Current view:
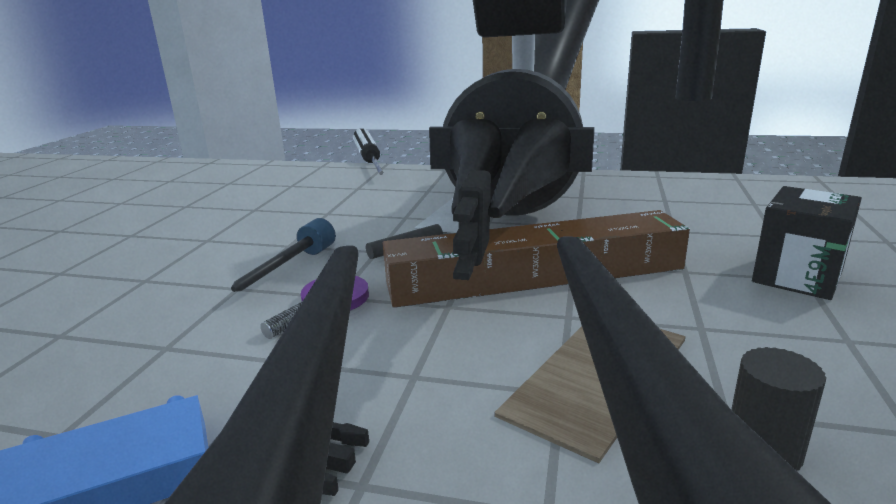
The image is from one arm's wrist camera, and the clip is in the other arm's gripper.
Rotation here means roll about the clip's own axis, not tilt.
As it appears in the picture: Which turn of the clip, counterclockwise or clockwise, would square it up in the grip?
counterclockwise

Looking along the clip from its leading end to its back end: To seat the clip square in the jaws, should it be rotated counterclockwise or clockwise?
counterclockwise
